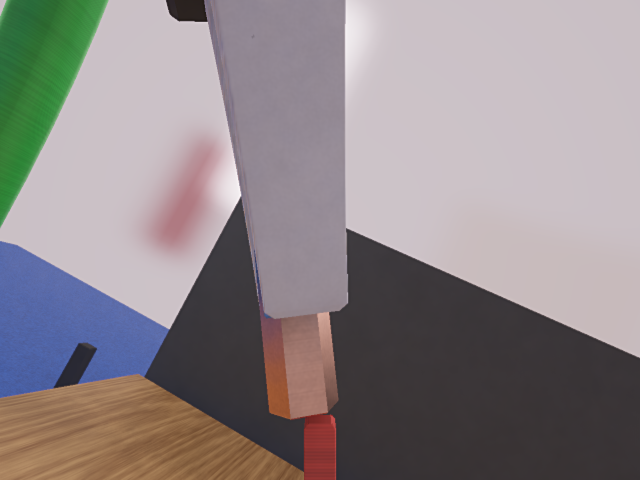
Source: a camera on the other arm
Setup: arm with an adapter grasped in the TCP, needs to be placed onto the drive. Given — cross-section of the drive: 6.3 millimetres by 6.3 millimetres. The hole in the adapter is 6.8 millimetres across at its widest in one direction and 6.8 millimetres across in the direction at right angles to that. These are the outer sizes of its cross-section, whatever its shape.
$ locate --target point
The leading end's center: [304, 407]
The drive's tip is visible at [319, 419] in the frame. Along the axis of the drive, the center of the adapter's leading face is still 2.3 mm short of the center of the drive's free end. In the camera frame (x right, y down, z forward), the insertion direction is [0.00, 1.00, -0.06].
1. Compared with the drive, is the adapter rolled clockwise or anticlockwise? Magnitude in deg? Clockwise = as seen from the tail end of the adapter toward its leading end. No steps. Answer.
anticlockwise, 11 degrees
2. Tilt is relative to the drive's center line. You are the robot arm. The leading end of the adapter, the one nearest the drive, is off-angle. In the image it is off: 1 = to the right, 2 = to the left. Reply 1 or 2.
1
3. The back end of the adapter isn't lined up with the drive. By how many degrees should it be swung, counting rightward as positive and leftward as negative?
+6°
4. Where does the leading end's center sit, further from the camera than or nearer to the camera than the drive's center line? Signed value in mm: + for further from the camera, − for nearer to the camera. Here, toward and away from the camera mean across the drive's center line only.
0.2
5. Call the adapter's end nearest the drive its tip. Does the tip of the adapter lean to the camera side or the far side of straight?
It leans to the camera side, by 2°.
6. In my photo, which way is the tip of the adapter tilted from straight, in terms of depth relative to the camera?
Toward the camera
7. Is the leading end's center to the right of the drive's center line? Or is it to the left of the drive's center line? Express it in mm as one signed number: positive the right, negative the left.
-3.2
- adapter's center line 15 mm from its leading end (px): [297, 334]
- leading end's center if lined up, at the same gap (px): [319, 407]
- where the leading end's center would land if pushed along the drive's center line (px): [304, 418]
